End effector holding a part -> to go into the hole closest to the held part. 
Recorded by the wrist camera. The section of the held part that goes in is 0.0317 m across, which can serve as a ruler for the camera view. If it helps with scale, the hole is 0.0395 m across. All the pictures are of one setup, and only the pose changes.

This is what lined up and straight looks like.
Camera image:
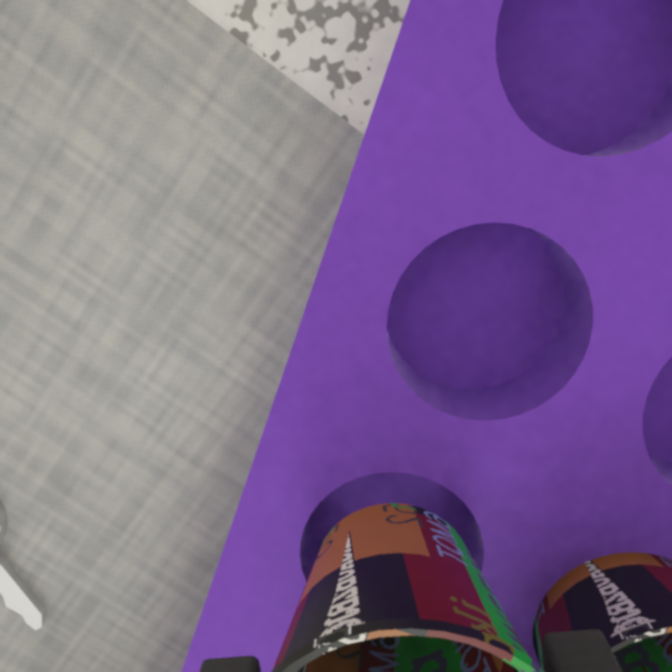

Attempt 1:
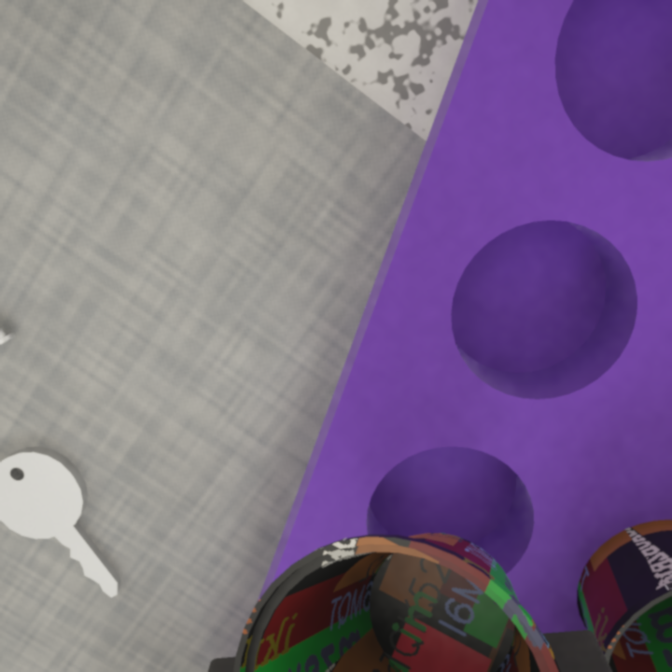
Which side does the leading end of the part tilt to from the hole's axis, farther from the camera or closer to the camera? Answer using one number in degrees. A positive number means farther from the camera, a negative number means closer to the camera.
23.4

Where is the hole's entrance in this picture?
x=449, y=523

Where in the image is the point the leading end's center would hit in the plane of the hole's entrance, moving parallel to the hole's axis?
x=429, y=548

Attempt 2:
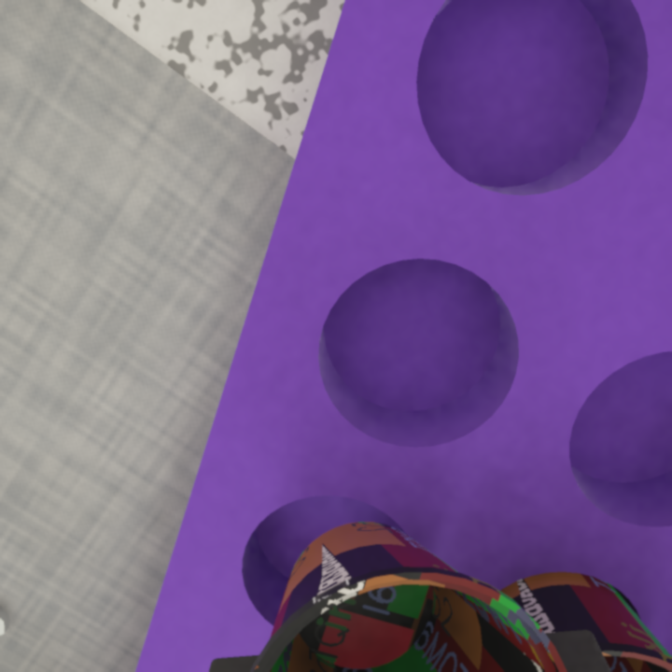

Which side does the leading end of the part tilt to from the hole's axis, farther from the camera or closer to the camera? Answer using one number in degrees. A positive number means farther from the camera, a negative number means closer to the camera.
15.0

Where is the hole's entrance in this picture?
x=329, y=573

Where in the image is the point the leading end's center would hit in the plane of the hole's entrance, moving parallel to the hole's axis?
x=362, y=569
